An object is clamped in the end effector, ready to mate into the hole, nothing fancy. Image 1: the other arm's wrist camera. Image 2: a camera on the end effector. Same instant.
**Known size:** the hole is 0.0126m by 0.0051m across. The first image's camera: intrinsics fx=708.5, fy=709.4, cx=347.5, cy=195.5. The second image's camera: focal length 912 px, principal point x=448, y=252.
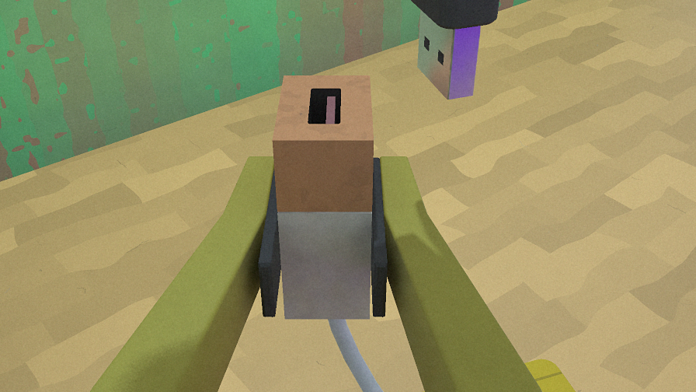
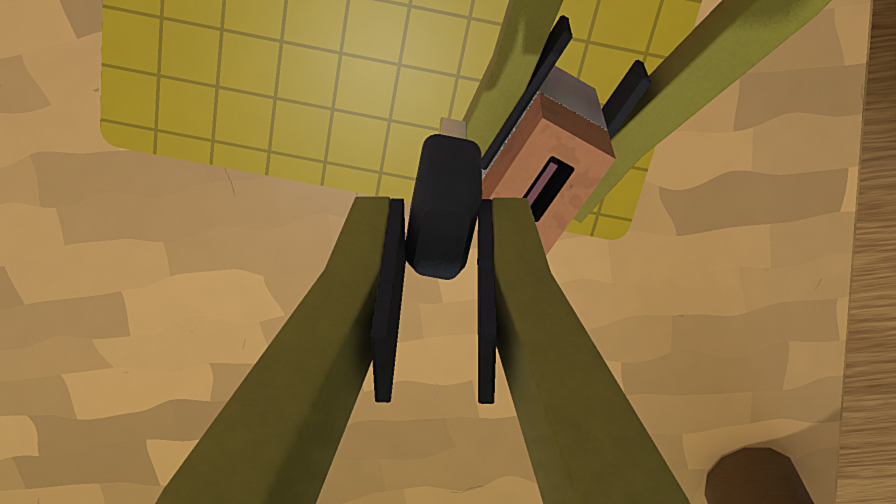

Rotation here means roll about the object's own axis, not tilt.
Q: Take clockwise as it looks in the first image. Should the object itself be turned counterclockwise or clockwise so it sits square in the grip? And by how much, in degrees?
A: Counterclockwise, 11.3°
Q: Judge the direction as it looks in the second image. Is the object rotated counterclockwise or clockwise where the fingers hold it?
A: Clockwise
